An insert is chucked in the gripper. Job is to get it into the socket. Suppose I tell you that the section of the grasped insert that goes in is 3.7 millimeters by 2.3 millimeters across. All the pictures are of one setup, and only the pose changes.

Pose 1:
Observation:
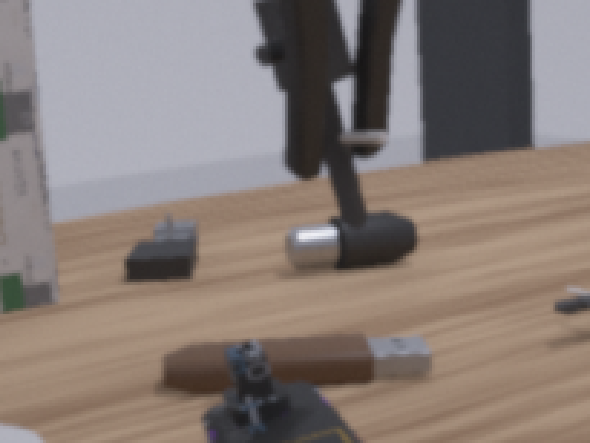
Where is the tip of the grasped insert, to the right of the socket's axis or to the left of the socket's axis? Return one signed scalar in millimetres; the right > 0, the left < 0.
21
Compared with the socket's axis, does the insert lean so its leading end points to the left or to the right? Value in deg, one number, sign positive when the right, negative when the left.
2.8
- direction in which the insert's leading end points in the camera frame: [0.29, 0.86, 0.42]

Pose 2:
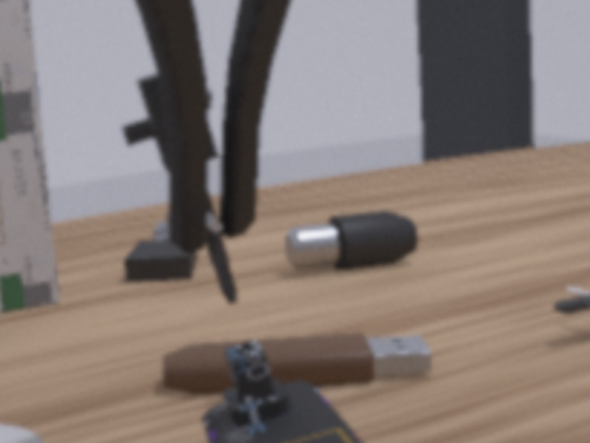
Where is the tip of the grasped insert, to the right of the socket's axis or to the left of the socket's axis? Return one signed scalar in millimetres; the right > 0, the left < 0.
0
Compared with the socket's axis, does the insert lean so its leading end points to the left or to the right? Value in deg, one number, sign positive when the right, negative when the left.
2.3
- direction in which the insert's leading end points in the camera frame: [0.28, 0.89, 0.37]

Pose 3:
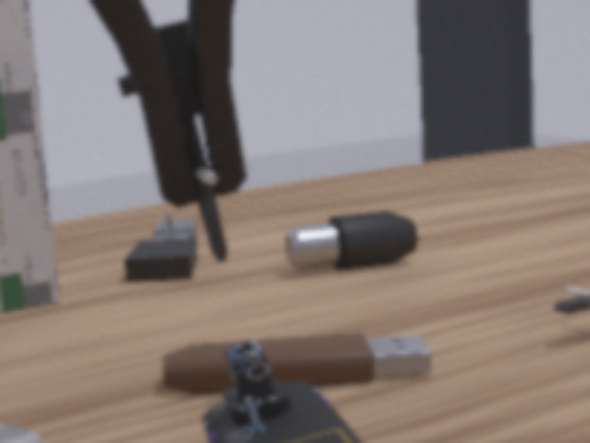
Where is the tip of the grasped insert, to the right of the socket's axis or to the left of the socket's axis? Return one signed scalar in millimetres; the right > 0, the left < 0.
0
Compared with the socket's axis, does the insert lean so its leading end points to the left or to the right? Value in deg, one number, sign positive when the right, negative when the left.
0.0
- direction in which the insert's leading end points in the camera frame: [0.24, 0.90, 0.37]

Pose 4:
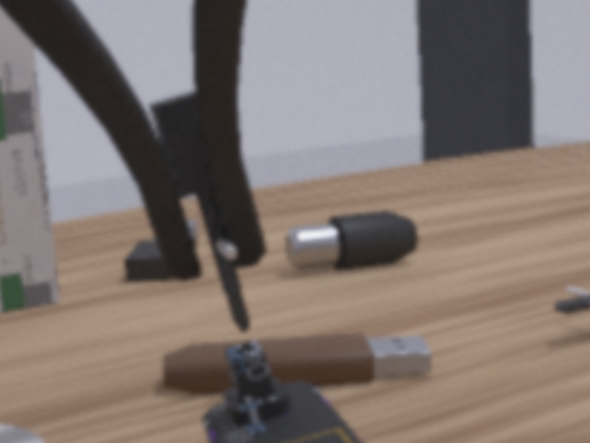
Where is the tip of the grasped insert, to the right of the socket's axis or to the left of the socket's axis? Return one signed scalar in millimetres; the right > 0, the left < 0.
1
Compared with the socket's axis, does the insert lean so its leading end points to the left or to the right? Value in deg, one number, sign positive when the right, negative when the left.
1.9
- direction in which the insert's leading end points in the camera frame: [0.27, 0.90, 0.35]

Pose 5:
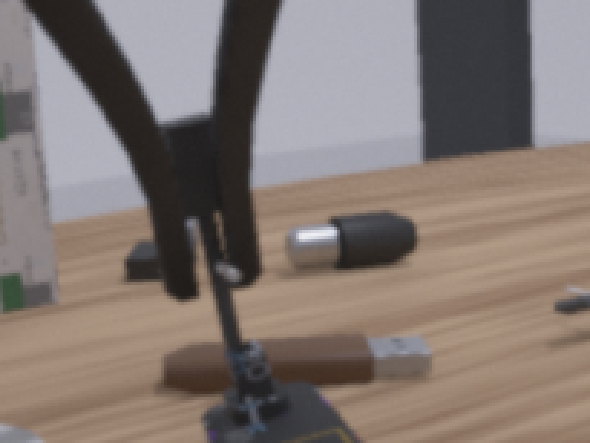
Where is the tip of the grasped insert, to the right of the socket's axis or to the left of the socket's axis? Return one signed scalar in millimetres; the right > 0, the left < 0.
-1
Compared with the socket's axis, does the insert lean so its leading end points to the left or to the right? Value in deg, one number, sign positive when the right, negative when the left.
-2.1
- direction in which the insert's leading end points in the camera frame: [0.21, 0.90, 0.38]

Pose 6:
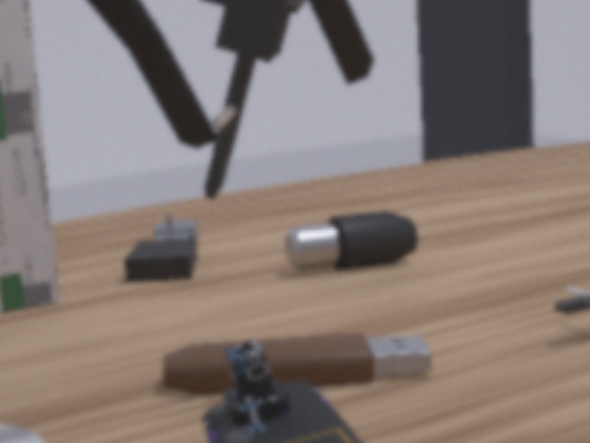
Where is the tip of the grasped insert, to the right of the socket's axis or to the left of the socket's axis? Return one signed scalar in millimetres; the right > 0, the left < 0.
1
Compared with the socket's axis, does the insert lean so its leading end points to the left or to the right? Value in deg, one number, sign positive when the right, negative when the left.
-26.1
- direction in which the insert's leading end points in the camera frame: [-0.22, 0.82, 0.53]

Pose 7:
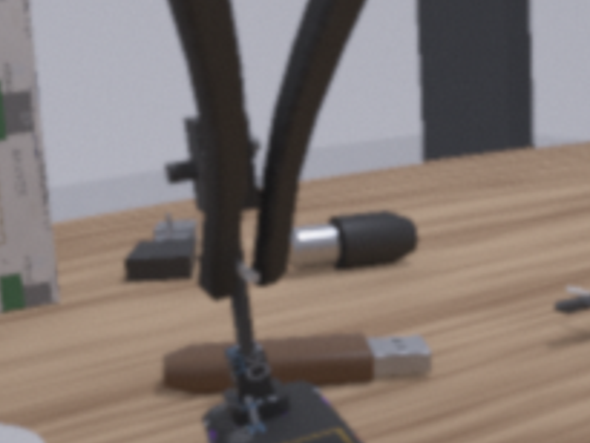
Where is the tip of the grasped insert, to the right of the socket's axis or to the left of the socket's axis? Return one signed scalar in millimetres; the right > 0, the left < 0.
0
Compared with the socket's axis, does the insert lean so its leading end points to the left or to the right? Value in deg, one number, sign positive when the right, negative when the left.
-6.2
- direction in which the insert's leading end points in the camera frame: [0.14, 0.92, 0.37]

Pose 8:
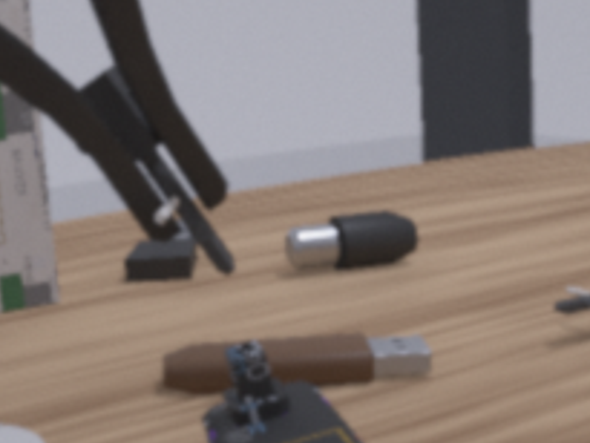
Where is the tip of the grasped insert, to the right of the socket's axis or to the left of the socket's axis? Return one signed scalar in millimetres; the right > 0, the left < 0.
1
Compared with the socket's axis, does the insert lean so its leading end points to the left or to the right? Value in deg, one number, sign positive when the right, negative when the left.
20.9
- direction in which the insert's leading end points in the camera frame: [0.57, 0.77, 0.26]
